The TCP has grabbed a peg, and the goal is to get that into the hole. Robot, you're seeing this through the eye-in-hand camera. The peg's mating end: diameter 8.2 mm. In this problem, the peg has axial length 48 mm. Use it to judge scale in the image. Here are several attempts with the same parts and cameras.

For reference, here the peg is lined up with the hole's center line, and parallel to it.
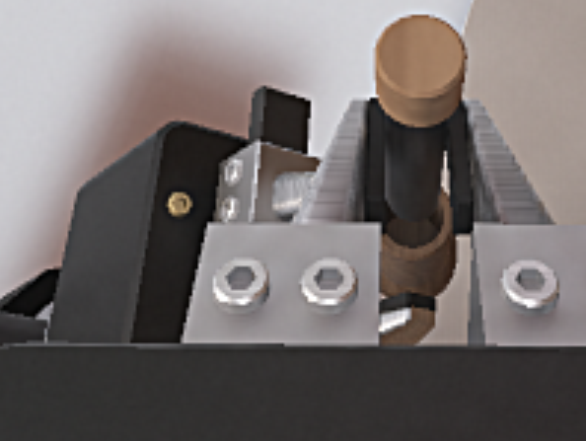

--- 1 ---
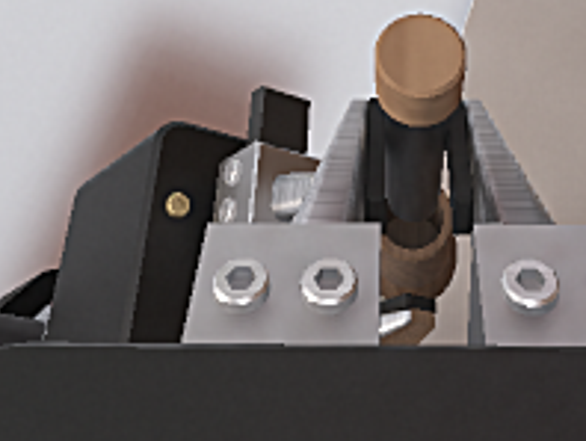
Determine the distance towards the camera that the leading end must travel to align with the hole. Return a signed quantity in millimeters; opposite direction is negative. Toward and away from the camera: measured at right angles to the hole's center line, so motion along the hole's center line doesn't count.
0.4

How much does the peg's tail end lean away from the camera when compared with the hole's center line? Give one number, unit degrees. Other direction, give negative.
0
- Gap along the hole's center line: 7.9 mm

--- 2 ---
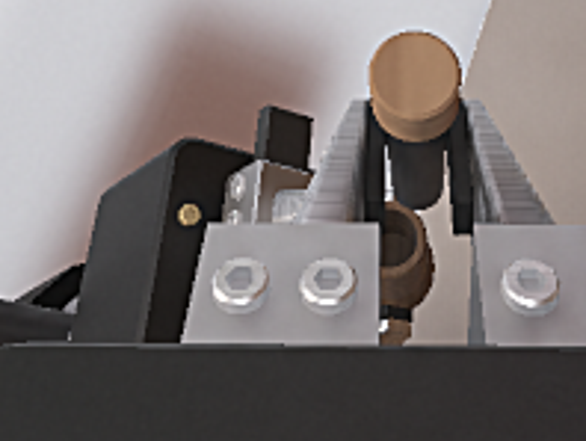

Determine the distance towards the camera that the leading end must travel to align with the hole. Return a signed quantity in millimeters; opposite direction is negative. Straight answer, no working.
-0.4

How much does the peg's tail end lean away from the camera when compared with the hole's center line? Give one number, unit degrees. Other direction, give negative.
-4
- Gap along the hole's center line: 29.0 mm

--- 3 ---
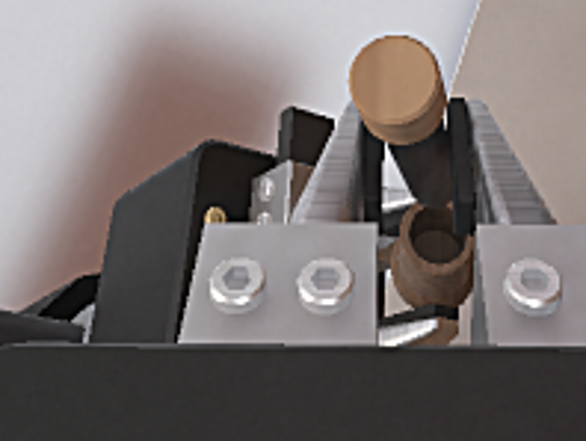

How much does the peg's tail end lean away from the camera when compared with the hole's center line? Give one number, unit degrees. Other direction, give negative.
-7
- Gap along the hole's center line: 25.9 mm
